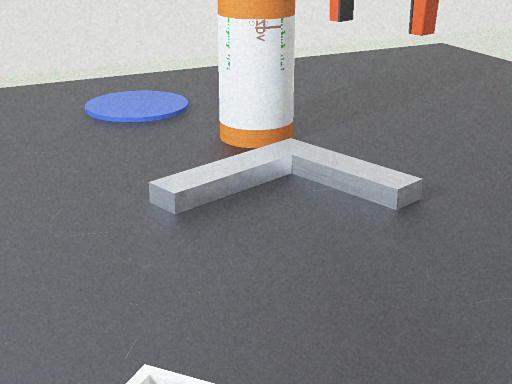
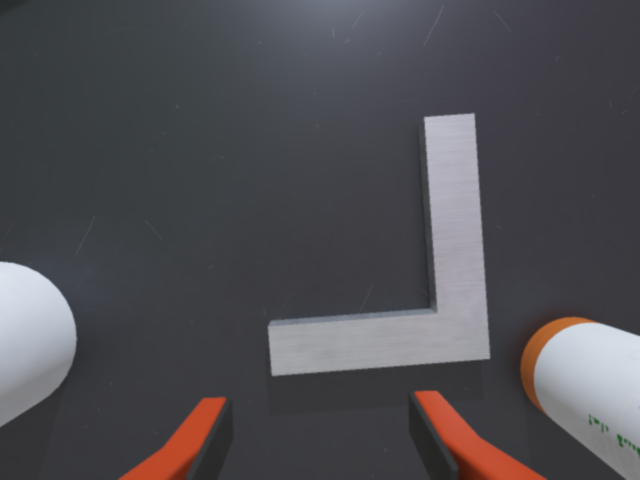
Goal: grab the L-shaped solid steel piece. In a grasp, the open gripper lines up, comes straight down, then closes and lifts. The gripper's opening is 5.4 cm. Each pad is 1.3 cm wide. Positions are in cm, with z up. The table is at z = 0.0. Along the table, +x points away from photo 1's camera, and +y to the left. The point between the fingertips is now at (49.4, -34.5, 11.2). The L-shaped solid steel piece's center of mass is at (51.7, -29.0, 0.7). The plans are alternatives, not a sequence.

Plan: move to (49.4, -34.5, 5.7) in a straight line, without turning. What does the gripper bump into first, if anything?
Nothing

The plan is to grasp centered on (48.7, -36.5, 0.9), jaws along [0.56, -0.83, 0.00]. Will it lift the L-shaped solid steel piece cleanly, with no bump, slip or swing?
No.

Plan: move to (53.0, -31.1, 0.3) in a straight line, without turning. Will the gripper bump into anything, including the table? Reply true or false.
true
